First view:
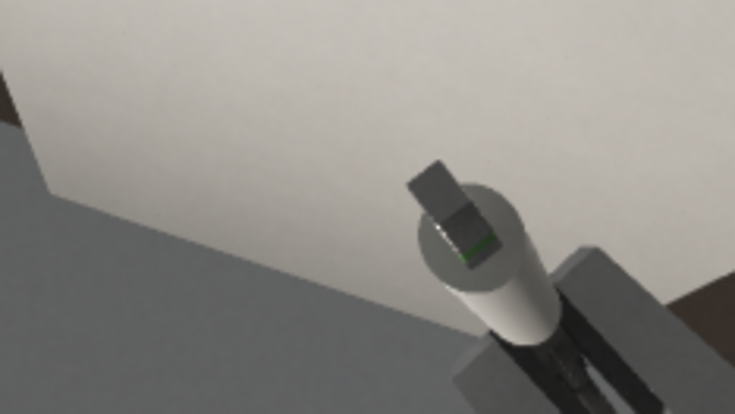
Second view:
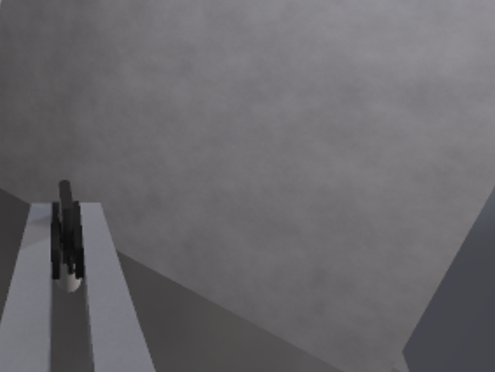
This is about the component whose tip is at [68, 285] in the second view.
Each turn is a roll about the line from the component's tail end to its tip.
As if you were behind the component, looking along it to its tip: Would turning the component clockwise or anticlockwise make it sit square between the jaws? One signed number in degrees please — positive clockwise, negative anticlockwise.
6
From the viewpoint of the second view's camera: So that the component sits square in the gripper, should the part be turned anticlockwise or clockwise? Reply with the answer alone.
Clockwise
